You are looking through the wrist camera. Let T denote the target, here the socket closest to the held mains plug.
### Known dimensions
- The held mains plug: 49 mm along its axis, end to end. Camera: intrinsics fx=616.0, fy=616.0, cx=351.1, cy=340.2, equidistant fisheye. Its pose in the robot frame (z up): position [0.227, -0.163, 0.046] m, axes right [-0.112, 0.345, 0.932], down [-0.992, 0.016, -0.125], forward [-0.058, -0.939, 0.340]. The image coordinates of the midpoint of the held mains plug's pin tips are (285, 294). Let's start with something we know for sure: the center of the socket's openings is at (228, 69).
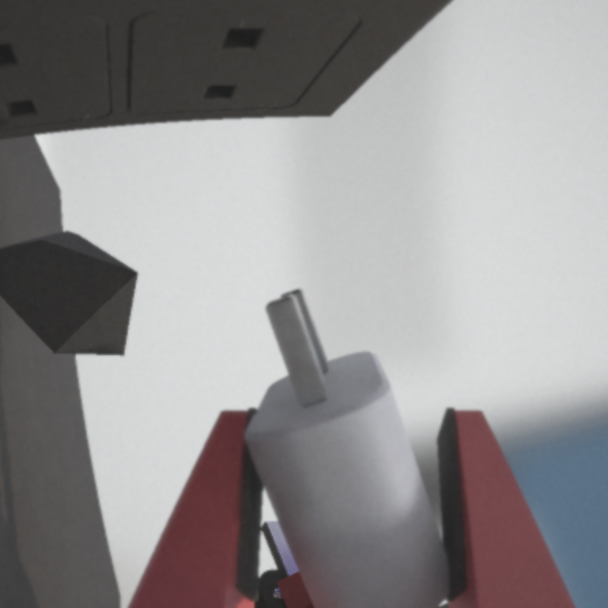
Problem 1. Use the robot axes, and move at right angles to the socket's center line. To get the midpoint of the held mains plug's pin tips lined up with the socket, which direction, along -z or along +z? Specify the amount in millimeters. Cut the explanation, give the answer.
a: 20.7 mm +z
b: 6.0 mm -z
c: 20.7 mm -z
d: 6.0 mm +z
b

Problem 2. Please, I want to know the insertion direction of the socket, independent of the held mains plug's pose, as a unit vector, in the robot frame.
[1.00, 0.00, 0.00]

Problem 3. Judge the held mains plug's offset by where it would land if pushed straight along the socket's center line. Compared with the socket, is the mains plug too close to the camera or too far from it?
Too far

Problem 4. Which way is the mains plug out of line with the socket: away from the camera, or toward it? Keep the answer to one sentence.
It is out of line away from the camera.

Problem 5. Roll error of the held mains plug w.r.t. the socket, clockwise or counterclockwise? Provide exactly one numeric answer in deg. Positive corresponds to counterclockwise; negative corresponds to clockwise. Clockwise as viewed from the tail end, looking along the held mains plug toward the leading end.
20

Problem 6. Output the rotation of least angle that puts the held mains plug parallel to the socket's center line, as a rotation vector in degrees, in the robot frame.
[0, -13, 0]

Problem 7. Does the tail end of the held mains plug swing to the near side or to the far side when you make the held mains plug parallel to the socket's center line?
near side

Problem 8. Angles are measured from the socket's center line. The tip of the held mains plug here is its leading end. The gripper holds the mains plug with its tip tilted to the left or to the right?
The tip is tilted to the left.
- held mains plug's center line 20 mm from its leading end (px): (326, 411)
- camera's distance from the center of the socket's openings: 10.3 cm
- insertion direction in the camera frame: [-0.11, -0.99, -0.06]
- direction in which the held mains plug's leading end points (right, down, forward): [-0.32, -0.94, -0.13]
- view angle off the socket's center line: 67°
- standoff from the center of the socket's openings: 37.6 mm
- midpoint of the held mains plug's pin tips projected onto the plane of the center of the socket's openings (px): (263, 71)
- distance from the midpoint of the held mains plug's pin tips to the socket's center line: 6.2 mm
